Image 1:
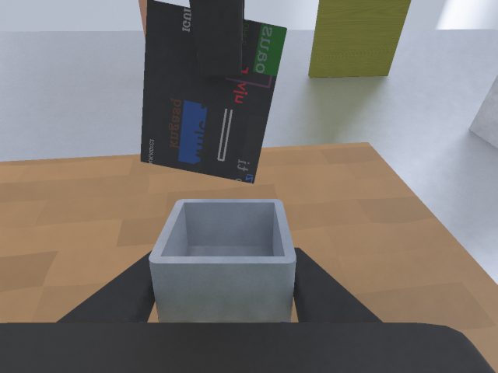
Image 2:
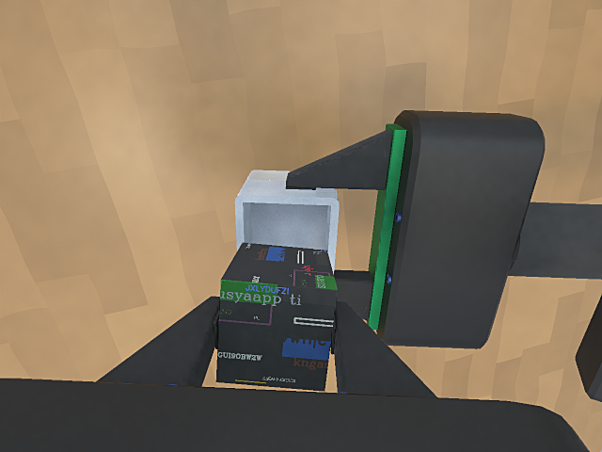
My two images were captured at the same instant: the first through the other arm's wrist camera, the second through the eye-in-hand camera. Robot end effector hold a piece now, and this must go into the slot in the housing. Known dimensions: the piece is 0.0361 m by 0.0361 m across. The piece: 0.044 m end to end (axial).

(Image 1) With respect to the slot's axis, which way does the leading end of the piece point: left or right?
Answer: left

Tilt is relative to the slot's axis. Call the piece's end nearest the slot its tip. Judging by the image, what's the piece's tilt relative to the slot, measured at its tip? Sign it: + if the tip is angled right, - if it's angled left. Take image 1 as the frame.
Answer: -10.4°

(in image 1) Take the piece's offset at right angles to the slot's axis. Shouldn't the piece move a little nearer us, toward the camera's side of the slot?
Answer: Yes

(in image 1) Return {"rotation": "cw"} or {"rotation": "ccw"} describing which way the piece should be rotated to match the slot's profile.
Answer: {"rotation": "ccw"}

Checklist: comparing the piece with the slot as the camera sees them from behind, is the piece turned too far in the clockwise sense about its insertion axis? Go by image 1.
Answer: Yes

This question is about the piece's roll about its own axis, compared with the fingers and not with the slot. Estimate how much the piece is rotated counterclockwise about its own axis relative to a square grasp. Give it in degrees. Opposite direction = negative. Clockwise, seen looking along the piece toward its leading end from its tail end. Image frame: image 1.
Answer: -3.4

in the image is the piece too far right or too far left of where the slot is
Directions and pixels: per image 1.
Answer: too far left

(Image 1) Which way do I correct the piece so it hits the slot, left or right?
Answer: right

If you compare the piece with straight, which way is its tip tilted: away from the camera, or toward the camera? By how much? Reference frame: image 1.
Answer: Away from the camera, 2.3 degrees

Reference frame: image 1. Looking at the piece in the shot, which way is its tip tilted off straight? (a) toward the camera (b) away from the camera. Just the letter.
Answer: b

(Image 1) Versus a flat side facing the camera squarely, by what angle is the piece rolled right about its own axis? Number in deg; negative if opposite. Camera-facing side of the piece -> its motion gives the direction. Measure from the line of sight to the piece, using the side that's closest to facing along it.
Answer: -7.6
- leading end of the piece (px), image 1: [207, 155]
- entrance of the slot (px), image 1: [226, 225]
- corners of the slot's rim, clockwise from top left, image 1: [183, 202], [274, 202], [284, 256], [160, 256]
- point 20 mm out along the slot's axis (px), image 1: [225, 179]
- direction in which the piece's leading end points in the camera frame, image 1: [-0.18, 0.89, 0.41]
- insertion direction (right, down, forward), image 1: [0.00, 0.92, 0.40]
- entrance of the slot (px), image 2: [286, 243]
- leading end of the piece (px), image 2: [281, 285]
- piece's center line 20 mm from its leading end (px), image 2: [278, 305]
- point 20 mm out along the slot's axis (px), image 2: [283, 263]
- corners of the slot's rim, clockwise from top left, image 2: [242, 202], [331, 205], [325, 281], [245, 278]
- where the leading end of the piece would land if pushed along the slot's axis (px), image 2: [285, 254]
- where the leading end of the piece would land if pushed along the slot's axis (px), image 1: [211, 224]

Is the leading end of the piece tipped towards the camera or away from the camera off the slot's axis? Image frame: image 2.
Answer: away

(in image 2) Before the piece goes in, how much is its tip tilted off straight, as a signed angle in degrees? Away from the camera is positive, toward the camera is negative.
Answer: +10.6°
